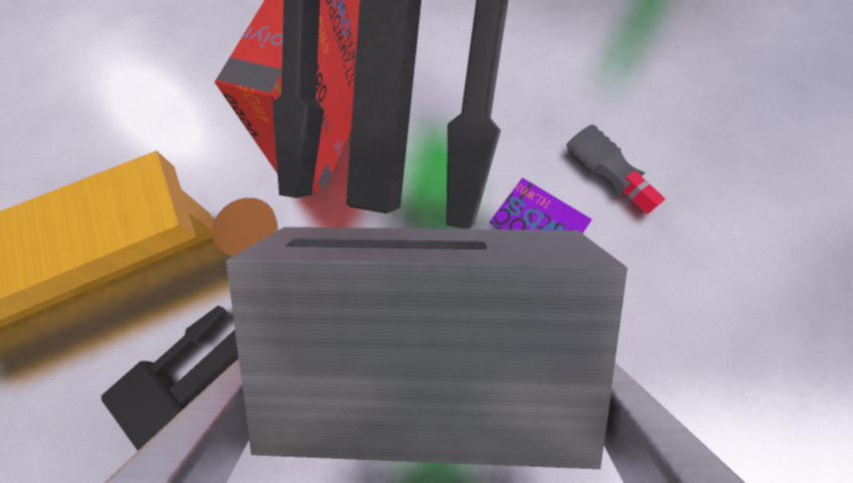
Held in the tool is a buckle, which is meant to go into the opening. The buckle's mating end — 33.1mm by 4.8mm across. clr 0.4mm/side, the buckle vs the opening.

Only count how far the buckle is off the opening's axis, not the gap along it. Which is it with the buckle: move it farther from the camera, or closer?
Move it farther from the camera, 7.9 mm.
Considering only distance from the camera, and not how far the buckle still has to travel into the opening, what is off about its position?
It is too close to the camera
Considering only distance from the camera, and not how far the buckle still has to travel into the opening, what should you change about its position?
Move it farther from the camera
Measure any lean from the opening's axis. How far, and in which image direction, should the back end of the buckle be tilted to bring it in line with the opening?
6° to the left
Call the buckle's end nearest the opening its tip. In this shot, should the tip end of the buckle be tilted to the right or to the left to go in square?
It should be tilted to the right.
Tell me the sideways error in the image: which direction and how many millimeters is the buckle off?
Left, 1.9 mm
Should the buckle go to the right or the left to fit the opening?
It should go to the right.
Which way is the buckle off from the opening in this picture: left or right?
left
